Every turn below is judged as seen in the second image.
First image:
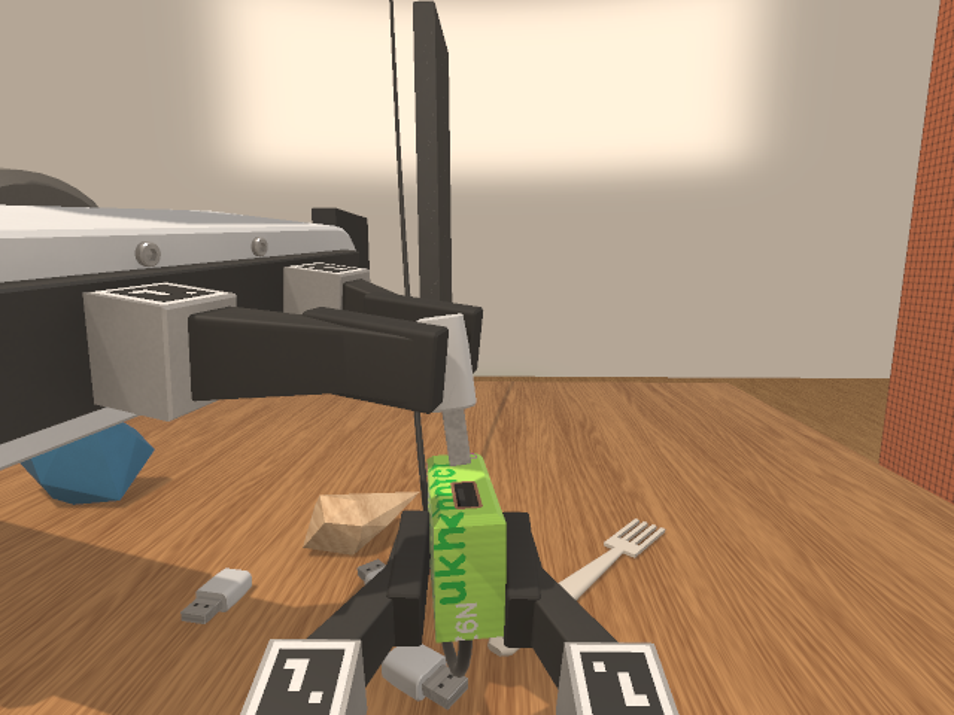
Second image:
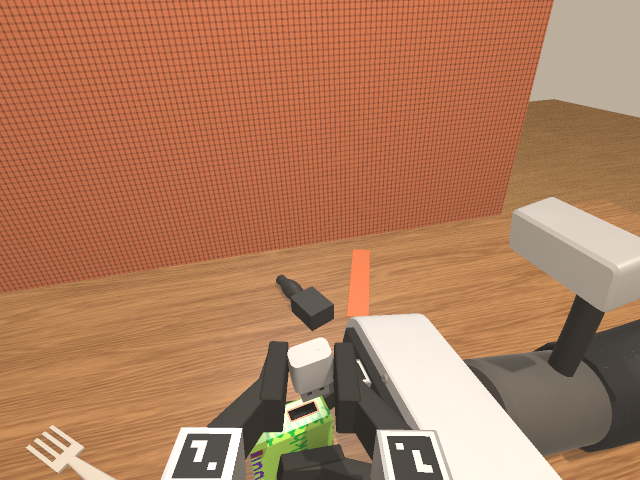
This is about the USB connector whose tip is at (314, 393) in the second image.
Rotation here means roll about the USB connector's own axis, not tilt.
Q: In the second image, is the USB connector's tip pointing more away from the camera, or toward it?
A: Away
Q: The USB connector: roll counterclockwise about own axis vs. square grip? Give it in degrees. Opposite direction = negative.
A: 20
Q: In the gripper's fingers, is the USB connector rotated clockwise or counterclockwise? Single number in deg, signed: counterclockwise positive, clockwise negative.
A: 20
